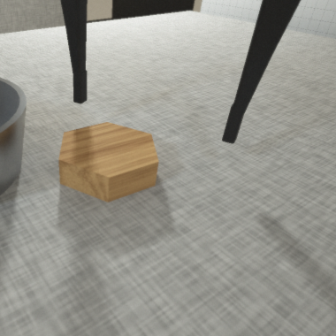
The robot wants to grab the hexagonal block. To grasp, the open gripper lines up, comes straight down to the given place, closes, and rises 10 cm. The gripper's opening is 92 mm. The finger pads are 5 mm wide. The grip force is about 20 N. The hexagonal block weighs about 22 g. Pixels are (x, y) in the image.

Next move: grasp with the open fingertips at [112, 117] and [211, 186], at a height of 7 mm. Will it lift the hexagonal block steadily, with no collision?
No.
